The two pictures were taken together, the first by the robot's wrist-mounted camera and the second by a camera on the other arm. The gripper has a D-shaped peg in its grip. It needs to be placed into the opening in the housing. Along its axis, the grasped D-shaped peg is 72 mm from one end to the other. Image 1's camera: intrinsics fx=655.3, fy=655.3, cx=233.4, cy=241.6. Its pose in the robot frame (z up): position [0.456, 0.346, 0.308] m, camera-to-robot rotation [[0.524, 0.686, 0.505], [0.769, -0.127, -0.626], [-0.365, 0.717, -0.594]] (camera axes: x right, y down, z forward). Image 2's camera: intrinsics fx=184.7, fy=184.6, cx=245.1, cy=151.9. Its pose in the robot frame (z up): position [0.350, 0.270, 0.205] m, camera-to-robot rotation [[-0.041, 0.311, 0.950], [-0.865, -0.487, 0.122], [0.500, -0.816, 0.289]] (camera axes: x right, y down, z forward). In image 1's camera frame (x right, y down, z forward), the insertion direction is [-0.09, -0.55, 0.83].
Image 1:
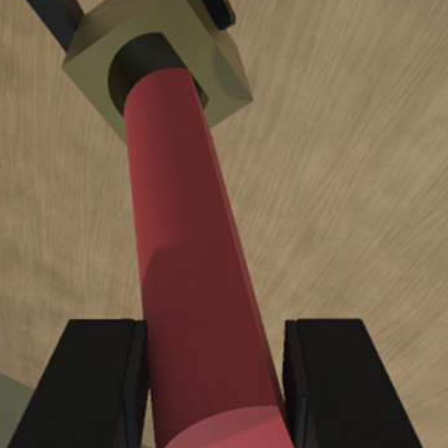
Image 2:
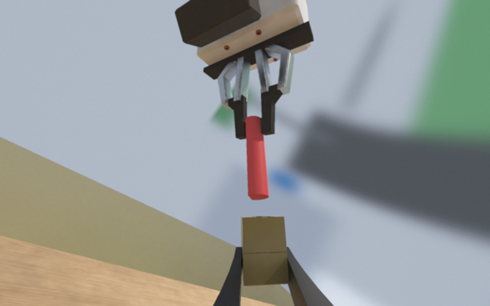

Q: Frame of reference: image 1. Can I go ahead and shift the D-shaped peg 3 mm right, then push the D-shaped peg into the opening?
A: Not yet. That move goes the wrong way. Swing the D-shaped peg's rear end 5° left and 8° closer to the camera, pivoting on its tip. Roll it 17° counterclockwise, as seen from its rear end. Shift the D-shaped peg 3 mm left. Then guide it straight in.
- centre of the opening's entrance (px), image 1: [160, 84]
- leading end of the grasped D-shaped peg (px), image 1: [174, 113]
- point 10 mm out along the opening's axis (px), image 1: [159, 102]
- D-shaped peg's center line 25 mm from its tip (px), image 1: [190, 193]
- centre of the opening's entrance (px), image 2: [260, 216]
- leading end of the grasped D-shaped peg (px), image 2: [256, 197]
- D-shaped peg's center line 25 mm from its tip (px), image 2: [255, 167]
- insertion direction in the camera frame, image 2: [0.02, 0.95, -0.31]
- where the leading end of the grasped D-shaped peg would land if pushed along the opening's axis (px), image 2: [257, 216]
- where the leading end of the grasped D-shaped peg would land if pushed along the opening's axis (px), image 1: [173, 87]
